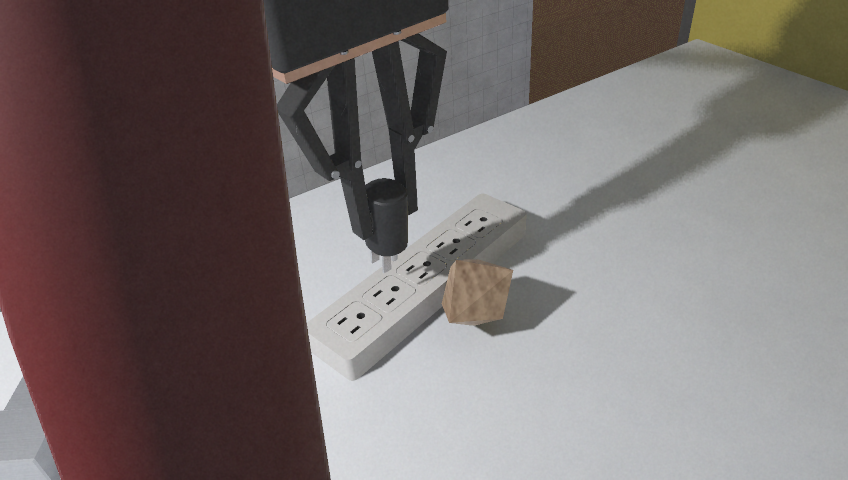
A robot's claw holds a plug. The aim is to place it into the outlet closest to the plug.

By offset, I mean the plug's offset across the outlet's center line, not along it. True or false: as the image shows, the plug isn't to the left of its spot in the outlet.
True
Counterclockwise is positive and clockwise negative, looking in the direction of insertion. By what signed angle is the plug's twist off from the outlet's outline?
-8°
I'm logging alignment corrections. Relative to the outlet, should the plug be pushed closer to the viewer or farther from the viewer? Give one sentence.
It should be pushed closer to the viewer.
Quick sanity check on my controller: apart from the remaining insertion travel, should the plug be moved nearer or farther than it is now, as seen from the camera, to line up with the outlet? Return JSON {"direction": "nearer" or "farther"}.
{"direction": "nearer"}
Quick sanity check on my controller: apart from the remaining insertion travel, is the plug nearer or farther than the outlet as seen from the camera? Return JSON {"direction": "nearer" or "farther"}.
{"direction": "farther"}
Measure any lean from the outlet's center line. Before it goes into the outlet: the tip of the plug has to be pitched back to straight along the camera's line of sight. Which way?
Toward the lens
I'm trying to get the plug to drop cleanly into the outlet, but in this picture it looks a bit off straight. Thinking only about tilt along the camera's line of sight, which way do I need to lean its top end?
Away from the camera
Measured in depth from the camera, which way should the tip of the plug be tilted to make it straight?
Toward the camera
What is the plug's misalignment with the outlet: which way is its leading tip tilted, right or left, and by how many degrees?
Left, 4 degrees
